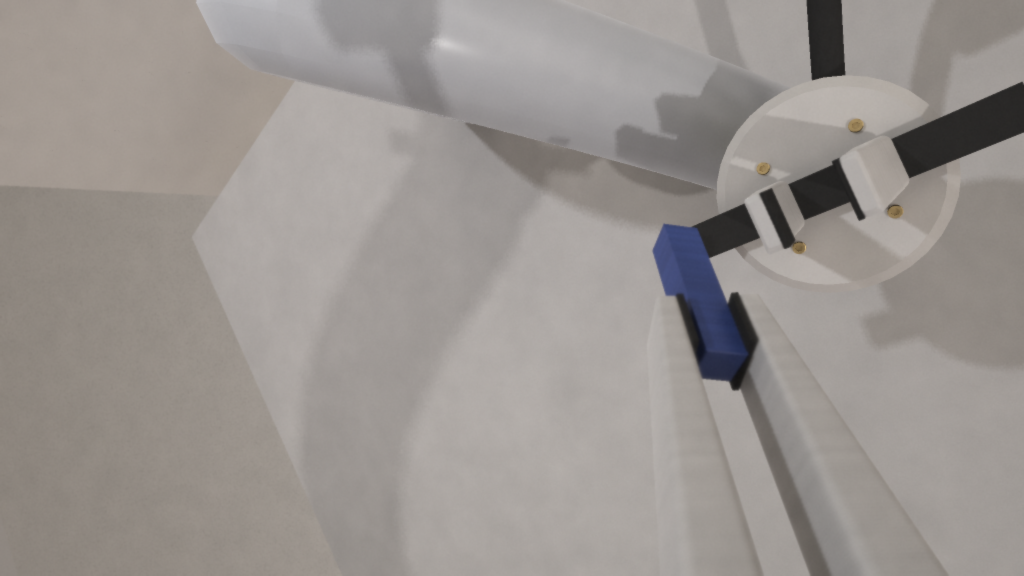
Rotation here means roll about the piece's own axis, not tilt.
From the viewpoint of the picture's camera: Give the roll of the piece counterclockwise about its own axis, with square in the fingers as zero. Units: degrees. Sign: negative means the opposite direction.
-11

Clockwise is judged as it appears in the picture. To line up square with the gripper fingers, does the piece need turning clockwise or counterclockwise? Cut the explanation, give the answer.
counterclockwise

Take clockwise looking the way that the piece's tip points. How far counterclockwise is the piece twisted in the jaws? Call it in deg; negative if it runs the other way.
-11

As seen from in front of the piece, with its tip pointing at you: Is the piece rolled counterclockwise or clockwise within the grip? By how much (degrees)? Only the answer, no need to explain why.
counterclockwise, 11 degrees
